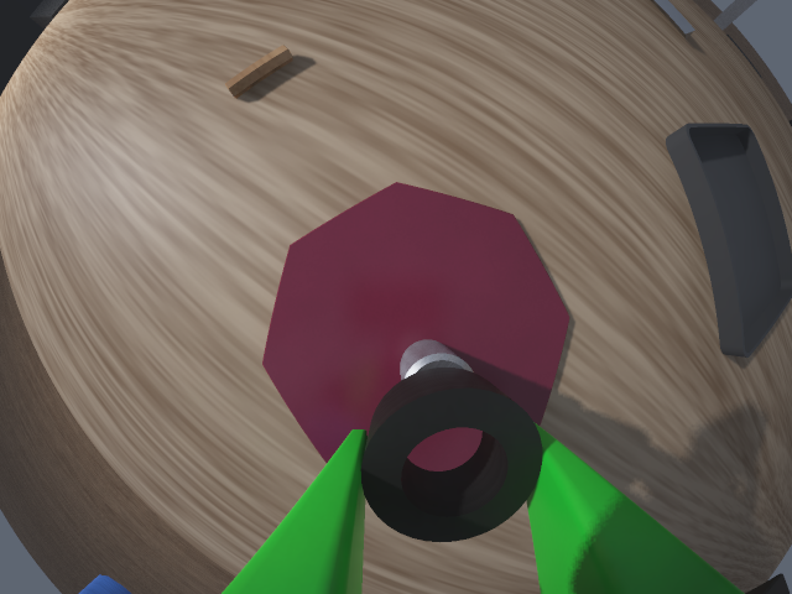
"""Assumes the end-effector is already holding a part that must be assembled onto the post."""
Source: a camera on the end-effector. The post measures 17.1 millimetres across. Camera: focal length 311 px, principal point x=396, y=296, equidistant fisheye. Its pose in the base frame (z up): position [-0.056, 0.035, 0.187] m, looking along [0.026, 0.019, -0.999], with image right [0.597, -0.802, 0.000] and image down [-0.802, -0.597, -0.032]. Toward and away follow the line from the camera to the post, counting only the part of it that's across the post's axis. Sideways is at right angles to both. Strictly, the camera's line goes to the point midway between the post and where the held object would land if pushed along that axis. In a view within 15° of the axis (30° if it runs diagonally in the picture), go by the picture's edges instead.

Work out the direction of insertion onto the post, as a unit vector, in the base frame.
[0.00, 0.00, -1.00]
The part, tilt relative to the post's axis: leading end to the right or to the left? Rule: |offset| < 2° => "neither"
neither
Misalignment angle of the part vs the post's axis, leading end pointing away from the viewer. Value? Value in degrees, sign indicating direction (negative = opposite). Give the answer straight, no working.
0
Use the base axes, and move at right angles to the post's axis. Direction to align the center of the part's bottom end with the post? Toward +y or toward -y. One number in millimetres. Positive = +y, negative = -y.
6.1
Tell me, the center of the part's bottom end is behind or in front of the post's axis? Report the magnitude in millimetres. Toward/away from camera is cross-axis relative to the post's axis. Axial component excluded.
9.2 mm behind
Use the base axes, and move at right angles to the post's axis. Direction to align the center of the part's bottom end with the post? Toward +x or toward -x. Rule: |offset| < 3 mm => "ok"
+x
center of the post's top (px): x=440, y=392
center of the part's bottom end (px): x=441, y=436
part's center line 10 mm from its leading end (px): x=449, y=456
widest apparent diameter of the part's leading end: 142 px
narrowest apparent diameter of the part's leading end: 124 px
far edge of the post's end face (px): x=452, y=419
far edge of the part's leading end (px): x=464, y=488
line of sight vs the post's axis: 18°
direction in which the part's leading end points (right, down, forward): [0.00, 0.03, 1.00]
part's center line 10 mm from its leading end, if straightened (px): x=449, y=456
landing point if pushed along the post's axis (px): x=440, y=433
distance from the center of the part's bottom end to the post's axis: 9.9 mm
